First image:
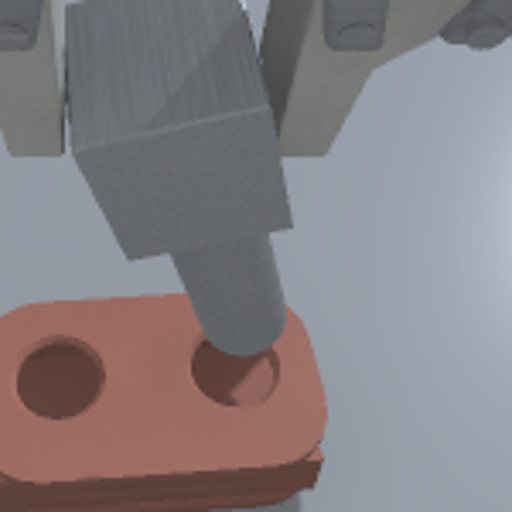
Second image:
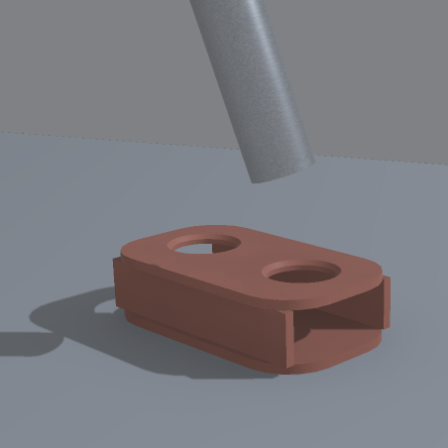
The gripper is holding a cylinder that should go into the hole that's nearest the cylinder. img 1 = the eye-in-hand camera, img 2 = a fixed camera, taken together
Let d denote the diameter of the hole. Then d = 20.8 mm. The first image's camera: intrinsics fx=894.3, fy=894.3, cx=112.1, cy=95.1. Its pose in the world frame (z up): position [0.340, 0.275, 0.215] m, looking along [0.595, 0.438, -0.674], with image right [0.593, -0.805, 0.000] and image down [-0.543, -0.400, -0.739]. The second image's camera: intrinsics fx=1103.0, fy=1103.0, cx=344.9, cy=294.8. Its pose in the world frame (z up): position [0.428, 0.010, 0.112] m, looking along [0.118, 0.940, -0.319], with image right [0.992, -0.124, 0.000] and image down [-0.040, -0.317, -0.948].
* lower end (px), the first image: (242,313)
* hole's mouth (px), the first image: (232,365)
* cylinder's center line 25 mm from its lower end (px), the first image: (226,265)
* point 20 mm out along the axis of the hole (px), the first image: (240,319)
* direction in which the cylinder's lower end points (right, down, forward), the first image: [0.24, 0.58, 0.78]
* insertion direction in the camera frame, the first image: [0.00, 0.74, 0.67]
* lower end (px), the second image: (283,172)
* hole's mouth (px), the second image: (301,270)
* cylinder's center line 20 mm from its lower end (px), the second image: (261,104)
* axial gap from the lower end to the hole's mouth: 30.4 mm
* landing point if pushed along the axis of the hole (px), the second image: (285,273)
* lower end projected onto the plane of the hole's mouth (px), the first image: (230,384)

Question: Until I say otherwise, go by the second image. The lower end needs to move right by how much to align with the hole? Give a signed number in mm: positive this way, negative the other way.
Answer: 4.7

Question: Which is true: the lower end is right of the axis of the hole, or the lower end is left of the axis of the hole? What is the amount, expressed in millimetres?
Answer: left, 4.7 mm

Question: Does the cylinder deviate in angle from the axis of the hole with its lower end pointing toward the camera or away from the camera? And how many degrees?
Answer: toward, 4 degrees

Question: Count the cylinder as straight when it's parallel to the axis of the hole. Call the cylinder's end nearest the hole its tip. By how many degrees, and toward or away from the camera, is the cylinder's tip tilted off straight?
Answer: 4 degrees, toward the camera.

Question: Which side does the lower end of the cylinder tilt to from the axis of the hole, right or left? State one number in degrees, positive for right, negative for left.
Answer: 17

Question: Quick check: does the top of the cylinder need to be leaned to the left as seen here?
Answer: No.

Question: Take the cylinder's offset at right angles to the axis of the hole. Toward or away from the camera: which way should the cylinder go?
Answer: Away from the camera

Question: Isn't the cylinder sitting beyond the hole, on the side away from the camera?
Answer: No

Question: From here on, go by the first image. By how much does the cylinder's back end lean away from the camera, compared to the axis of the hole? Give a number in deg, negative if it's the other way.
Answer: -14

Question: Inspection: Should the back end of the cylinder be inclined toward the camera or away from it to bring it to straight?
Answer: The back end should be inclined 14° away from the camera.
